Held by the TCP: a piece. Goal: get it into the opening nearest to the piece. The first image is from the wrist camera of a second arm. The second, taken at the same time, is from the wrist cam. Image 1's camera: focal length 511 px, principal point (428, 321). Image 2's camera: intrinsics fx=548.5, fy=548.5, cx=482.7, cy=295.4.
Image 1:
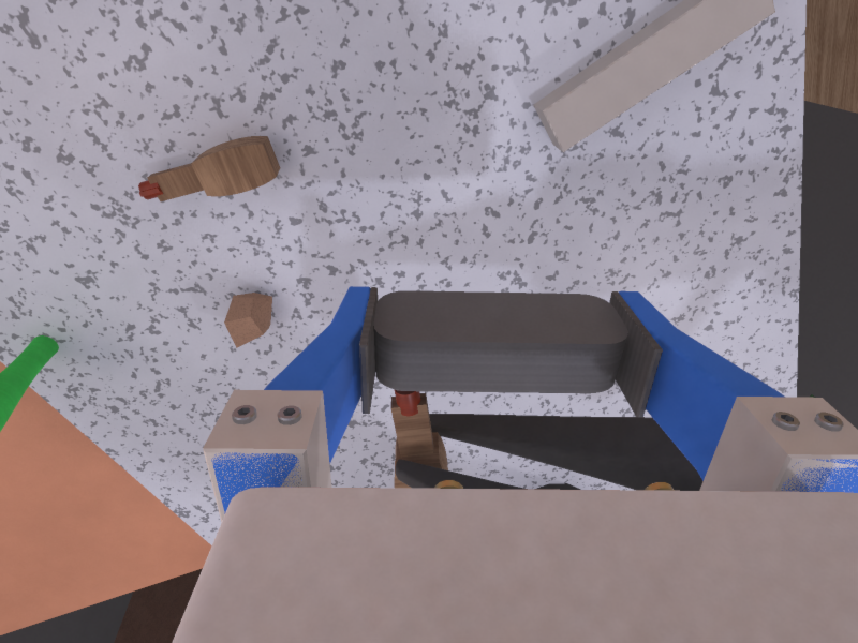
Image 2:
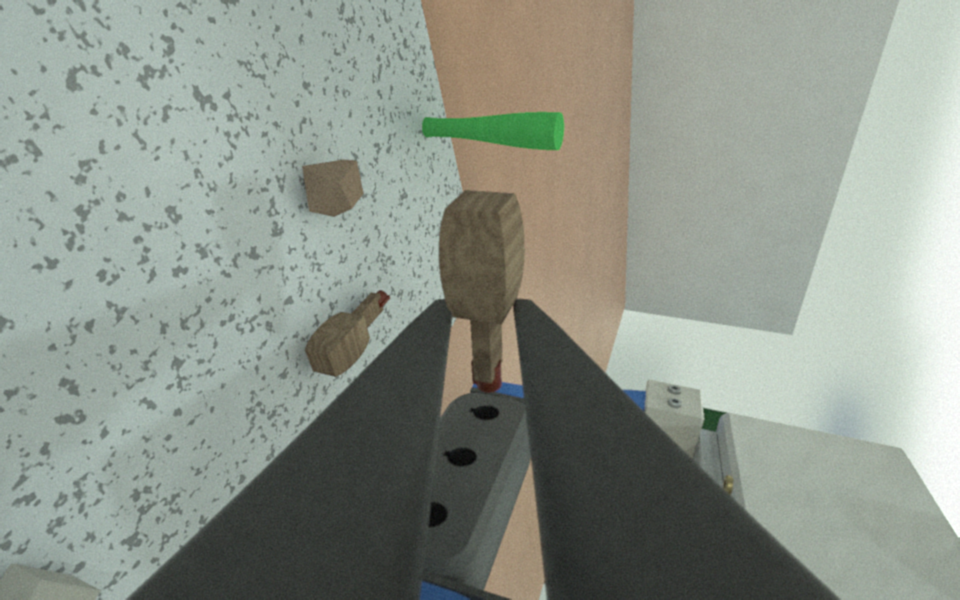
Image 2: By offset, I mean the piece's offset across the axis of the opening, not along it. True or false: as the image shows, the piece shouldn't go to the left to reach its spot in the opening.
False

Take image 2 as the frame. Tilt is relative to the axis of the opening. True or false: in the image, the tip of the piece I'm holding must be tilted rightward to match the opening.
False

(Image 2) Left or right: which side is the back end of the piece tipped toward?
Left

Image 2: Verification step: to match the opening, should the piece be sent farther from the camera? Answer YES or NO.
NO

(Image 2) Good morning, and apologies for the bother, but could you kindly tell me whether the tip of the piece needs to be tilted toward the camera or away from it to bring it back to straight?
Toward

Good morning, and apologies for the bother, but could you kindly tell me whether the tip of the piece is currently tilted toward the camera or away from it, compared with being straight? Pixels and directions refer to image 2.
Away

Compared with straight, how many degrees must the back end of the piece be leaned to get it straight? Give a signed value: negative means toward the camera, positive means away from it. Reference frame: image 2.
+8°
